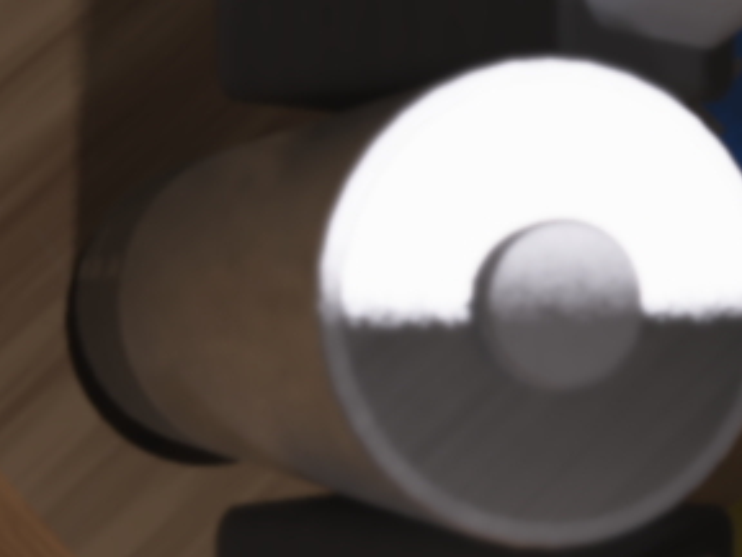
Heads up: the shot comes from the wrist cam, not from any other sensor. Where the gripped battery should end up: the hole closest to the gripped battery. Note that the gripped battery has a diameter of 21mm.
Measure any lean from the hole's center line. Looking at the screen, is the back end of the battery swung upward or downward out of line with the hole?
downward

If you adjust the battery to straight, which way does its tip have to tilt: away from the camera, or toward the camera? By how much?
Toward the camera, 6 degrees

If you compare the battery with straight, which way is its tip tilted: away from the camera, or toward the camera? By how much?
Away from the camera, 6 degrees

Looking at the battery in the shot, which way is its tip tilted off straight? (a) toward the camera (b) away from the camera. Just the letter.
b

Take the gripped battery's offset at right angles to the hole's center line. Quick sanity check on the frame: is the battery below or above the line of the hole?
Above

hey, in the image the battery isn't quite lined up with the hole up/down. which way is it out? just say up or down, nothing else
up

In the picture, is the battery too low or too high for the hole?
It's too high in the picture.
